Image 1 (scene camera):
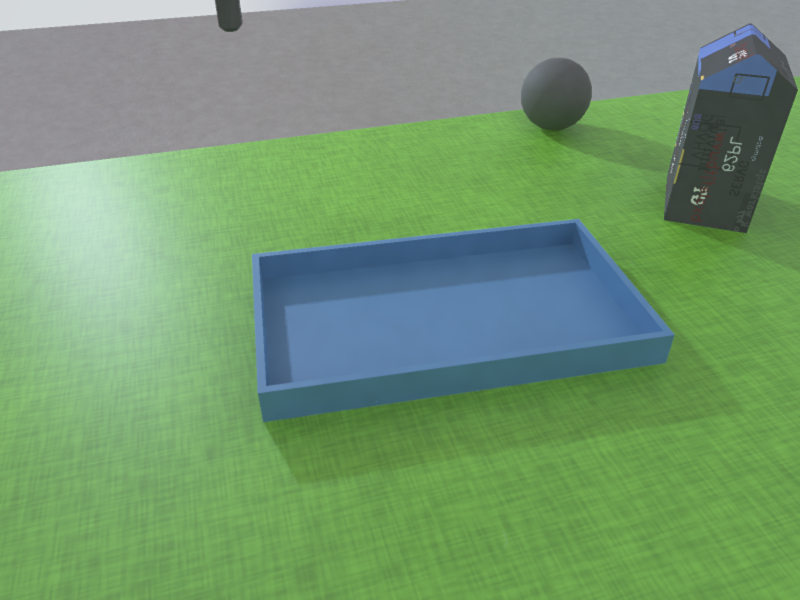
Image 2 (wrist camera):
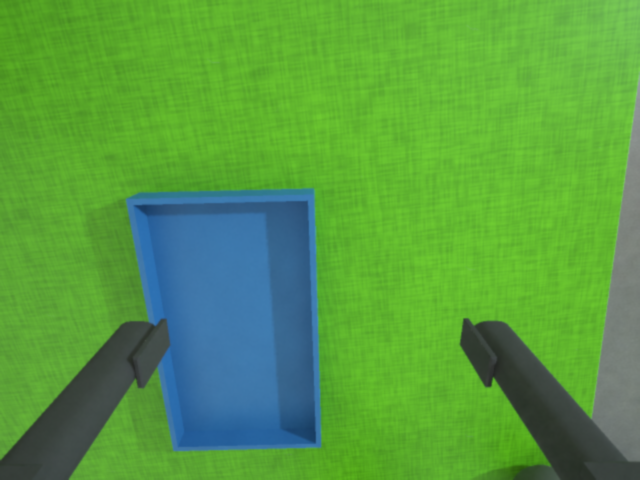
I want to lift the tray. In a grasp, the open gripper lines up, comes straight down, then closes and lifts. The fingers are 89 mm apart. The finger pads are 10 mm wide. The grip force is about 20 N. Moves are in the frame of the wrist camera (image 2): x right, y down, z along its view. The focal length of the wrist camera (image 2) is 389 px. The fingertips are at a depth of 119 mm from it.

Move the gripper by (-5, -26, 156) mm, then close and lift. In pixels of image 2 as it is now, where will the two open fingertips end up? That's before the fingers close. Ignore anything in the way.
(248, 242) and (374, 242)

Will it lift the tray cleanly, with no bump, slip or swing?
Yes

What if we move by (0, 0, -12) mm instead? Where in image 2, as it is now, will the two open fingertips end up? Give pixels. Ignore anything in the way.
(151, 342) and (476, 341)

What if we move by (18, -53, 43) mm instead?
(252, 178) and (466, 178)

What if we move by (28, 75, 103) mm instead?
(288, 419) and (444, 419)

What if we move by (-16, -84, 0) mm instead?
(115, 54) and (407, 56)

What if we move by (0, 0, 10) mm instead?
(180, 324) and (450, 324)

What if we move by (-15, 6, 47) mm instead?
(176, 320) and (385, 320)
